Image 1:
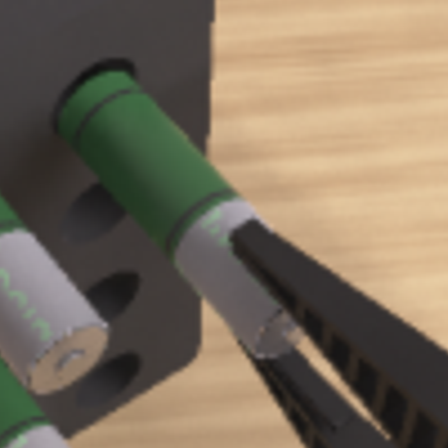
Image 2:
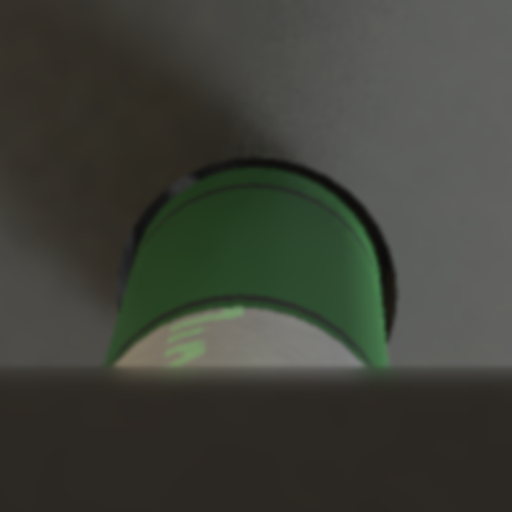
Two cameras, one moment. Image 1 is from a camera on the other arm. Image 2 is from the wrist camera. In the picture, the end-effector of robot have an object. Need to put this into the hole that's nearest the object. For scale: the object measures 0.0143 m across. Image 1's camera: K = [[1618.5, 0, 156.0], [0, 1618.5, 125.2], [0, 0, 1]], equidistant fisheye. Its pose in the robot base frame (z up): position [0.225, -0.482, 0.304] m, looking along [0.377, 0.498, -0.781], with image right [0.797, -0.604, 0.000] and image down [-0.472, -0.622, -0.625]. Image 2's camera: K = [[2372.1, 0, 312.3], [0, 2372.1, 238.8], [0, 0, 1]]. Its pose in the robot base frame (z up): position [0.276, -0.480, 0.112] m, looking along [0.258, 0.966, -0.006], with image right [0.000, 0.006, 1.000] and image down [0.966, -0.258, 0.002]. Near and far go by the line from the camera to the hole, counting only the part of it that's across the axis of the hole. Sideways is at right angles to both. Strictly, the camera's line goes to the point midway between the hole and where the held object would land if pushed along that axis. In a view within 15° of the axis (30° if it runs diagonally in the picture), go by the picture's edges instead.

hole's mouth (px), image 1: [94, 98]
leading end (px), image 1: [95, 105]
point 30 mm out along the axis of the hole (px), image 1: [208, 225]
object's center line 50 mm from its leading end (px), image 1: [293, 325]
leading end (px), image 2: [255, 287]
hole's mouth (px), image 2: [256, 295]
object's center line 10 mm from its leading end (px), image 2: [251, 334]
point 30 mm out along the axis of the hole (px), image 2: [237, 461]
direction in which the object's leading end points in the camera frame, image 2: [0.00, -0.23, 0.97]
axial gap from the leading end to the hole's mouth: 1.2 mm
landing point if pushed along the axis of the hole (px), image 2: [256, 282]
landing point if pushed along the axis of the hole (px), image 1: [90, 101]
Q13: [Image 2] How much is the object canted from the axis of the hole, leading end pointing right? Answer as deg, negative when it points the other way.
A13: 0
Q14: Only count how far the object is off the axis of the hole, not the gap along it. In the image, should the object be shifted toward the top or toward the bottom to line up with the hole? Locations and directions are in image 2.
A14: Toward the bottom
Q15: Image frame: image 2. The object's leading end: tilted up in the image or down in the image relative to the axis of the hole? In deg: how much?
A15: 0°
